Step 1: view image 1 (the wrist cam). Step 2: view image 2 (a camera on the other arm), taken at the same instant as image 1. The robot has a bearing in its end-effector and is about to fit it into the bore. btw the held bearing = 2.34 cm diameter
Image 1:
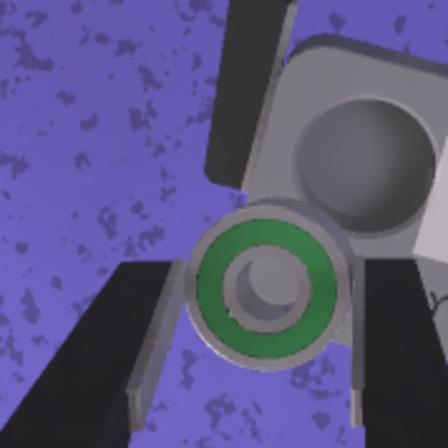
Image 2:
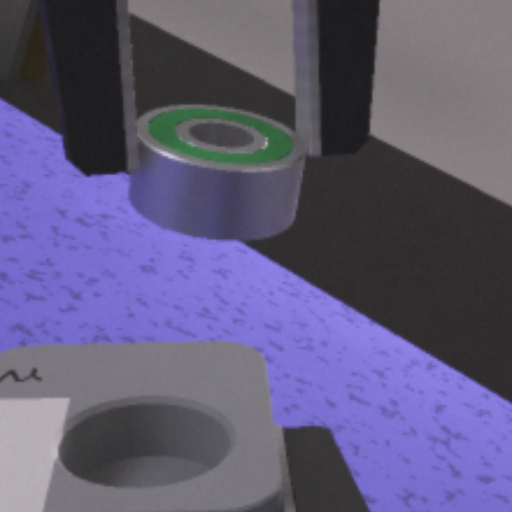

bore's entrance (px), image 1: (366, 168)
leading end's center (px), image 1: (279, 275)
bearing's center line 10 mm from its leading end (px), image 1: (266, 289)
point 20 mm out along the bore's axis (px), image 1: (367, 200)
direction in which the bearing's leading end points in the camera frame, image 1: [0.05, -0.08, 1.00]
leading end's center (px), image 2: (212, 203)
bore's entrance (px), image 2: (144, 438)
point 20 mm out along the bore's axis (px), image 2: (137, 307)
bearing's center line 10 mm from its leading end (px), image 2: (221, 135)
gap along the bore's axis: 30.6 mm
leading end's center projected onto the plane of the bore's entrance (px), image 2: (216, 397)
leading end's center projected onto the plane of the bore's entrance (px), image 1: (292, 215)
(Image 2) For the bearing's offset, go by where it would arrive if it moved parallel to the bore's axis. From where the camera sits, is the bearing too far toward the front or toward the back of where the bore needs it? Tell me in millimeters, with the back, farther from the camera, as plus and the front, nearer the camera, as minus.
+11.3 mm
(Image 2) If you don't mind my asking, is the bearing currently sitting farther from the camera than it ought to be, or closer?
farther
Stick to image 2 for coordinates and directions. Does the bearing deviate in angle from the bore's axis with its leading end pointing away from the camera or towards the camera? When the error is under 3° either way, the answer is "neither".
away
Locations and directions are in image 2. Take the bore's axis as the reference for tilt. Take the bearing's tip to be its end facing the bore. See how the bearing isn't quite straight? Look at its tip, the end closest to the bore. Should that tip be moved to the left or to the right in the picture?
Right
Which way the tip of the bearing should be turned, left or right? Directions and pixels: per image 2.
It should be turned to the right.
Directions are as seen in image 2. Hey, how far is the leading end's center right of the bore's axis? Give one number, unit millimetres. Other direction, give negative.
10.6
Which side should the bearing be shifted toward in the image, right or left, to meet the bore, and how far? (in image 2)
Left, 10.6 mm
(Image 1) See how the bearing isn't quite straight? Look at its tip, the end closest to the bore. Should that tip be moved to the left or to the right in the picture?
Left
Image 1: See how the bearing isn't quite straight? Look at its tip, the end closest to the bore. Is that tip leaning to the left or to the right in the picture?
Right
